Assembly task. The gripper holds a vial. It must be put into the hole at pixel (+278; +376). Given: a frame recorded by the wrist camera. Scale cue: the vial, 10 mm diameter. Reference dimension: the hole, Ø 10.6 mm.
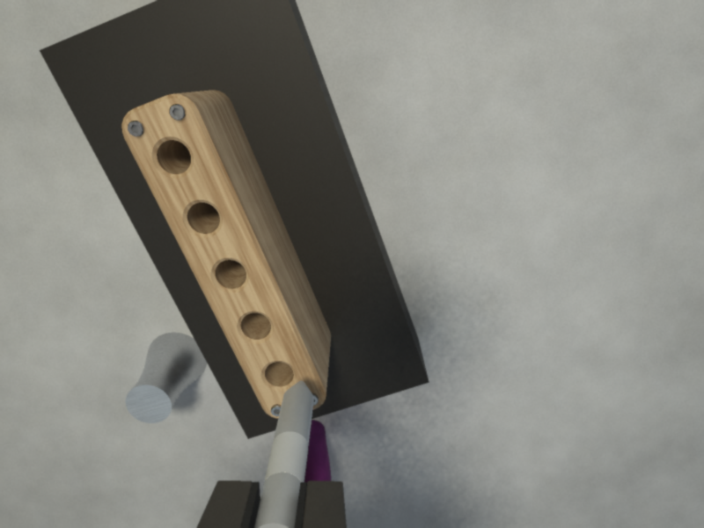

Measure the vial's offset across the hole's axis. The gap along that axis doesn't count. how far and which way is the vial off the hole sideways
8.2 mm right

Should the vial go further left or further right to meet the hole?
left

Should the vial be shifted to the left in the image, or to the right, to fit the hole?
It should be shifted to the left.

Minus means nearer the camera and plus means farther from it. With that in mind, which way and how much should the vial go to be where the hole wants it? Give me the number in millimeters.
+5.6 mm

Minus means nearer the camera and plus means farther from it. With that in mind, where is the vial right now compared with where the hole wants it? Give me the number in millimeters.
-5.6 mm

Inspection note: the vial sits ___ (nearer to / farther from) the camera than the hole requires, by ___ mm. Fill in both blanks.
Nearer to, 5.6 mm
